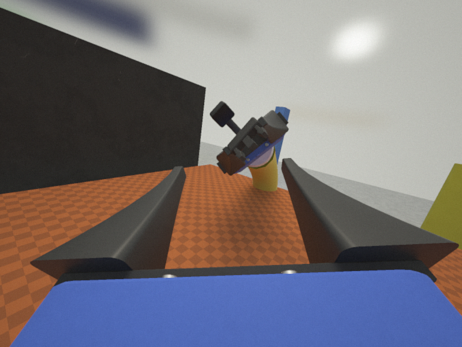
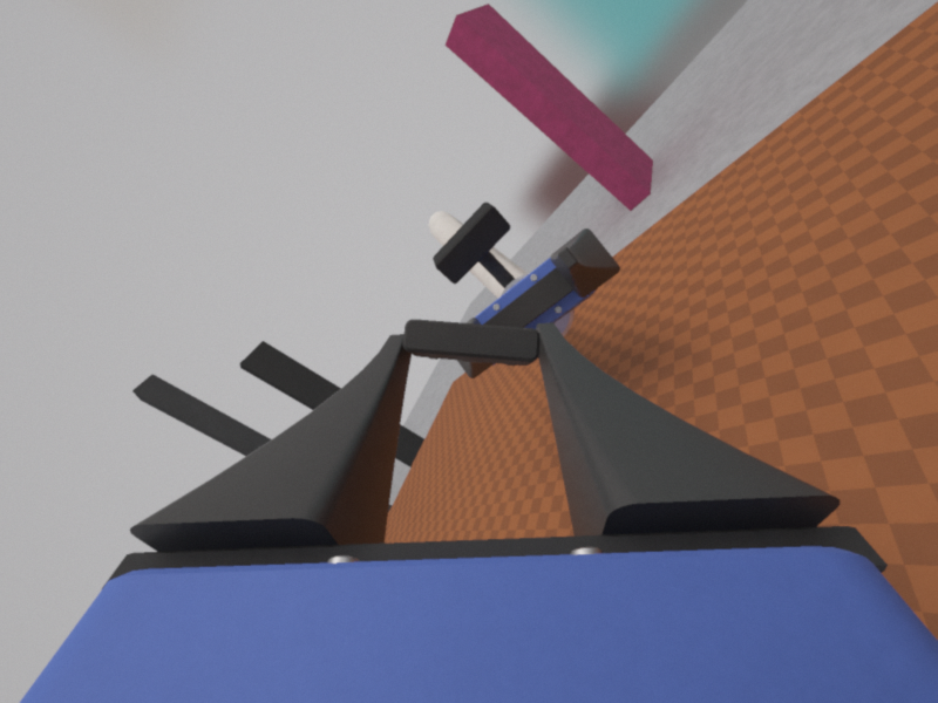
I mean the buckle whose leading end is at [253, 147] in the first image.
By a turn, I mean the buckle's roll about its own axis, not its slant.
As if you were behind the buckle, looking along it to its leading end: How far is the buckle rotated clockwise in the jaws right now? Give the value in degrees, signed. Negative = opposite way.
+8.6
